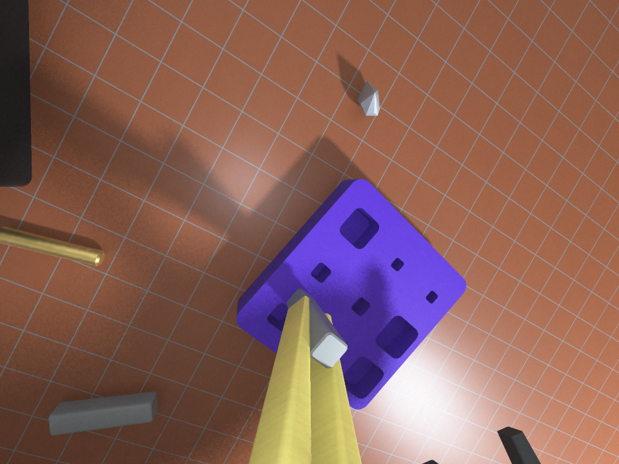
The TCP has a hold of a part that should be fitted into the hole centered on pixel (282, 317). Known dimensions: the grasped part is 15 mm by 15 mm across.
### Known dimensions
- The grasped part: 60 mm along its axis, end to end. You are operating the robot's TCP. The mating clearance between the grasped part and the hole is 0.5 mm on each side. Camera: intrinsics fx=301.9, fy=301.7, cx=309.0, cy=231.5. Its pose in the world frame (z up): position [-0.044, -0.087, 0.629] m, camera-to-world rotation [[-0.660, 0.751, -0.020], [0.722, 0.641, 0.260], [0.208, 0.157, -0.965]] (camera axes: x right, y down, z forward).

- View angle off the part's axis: 27 degrees
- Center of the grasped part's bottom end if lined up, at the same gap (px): (282, 318)
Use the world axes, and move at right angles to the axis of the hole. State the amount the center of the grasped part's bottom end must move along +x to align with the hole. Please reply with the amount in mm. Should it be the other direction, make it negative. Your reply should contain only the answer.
+15.7
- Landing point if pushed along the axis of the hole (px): (299, 300)
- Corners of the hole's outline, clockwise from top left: (281, 301), (299, 315), (283, 333), (265, 319)
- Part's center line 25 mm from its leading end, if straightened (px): (307, 317)
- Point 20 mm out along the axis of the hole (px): (286, 331)
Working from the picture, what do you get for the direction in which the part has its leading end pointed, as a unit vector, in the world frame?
[0.02, -0.06, -1.00]
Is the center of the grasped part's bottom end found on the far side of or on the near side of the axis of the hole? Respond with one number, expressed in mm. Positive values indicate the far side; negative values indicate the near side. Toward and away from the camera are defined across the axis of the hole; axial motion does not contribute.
-6.4
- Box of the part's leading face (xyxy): [286, 288, 313, 314]
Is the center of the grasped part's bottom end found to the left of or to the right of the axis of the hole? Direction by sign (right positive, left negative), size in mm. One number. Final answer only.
+14.4
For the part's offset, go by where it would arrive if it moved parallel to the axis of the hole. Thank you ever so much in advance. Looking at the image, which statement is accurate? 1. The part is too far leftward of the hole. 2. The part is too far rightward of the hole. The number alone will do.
2
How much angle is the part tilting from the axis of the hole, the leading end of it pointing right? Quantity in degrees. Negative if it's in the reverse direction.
-3
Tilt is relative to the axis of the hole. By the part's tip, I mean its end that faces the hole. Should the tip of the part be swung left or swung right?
It should be swung right.
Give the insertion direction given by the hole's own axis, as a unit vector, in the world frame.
[0.00, 0.00, -1.00]
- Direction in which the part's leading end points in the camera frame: [-0.27, -0.18, 0.95]
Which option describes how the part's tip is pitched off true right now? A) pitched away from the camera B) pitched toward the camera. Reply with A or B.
B
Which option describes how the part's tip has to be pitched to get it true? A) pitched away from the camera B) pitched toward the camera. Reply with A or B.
A
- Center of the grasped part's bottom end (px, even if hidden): (300, 301)
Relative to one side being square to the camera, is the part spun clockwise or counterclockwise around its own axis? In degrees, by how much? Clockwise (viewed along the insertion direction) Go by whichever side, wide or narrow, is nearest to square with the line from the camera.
Counterclockwise, 18 degrees
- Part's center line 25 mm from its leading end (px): (310, 318)
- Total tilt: 4 degrees
